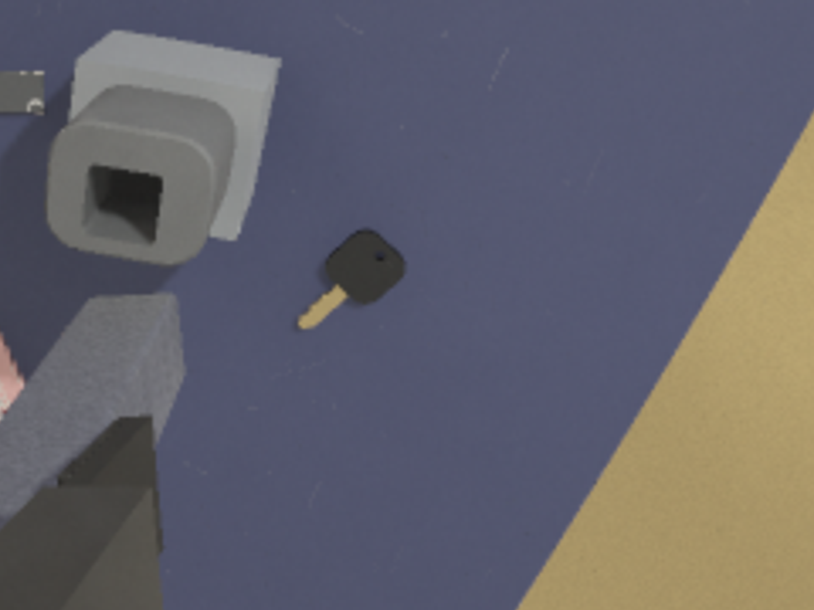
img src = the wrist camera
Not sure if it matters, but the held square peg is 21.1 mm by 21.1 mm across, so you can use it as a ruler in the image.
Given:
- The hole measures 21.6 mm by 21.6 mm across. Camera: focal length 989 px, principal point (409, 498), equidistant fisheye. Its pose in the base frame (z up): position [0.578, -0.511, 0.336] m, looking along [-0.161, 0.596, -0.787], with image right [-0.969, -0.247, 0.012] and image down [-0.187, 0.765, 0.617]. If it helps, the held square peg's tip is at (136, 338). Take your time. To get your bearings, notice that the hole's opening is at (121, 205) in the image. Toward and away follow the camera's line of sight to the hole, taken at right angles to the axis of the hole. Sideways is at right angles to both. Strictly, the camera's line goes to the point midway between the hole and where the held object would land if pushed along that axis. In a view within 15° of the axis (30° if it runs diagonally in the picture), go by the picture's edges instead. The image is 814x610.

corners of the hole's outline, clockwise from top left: (88, 163), (164, 176), (154, 247), (80, 234)
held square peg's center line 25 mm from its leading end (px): (111, 382)
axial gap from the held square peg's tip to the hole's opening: 59.0 mm
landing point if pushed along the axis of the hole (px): (183, 236)
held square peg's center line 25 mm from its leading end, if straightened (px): (110, 397)
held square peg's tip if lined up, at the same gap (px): (59, 301)
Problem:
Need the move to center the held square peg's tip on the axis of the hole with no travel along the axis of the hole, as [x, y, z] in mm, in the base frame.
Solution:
[18.6, -5.8, 0.0]
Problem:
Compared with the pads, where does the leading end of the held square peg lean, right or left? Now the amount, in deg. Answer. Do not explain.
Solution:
left, 2 degrees
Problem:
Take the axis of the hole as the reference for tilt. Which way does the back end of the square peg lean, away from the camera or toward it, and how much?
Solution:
Toward the camera, 7 degrees.
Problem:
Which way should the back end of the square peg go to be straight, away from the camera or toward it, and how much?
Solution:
Away from the camera, 7 degrees.
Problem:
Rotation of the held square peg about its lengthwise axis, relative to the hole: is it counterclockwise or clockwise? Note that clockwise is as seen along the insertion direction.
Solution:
counterclockwise
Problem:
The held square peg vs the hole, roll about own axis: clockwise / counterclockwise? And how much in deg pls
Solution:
counterclockwise, 14 degrees
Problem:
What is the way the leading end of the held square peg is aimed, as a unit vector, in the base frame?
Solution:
[-0.01, 0.14, -0.99]
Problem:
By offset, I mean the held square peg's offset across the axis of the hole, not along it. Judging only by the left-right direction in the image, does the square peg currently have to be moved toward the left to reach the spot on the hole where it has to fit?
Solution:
Yes
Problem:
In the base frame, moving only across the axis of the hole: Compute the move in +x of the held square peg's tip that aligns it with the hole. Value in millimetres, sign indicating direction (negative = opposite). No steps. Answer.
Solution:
18.6
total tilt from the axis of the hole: 8 degrees
